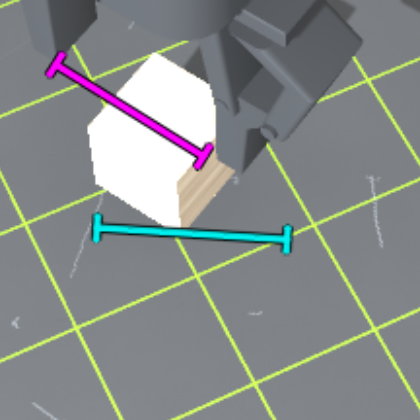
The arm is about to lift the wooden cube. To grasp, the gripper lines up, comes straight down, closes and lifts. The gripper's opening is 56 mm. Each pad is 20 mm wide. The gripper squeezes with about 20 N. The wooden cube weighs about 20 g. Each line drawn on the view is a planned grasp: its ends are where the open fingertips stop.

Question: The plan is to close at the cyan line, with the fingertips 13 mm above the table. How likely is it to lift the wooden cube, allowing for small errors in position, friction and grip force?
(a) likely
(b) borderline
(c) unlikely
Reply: c
